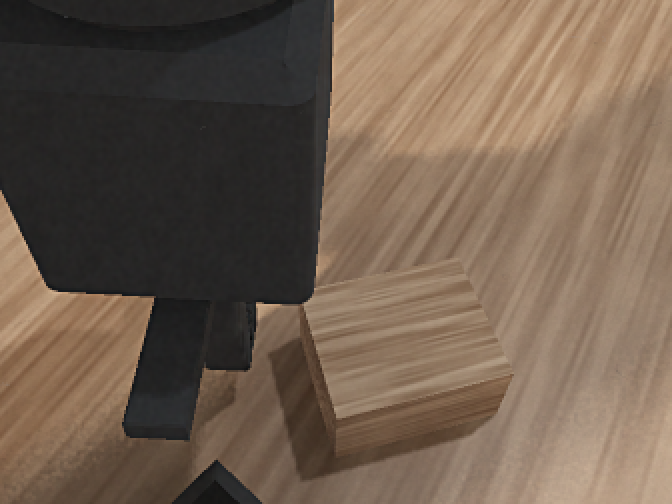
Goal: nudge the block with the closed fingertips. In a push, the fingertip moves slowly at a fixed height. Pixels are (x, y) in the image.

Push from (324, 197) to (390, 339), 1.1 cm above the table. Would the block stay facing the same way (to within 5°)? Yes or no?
Yes
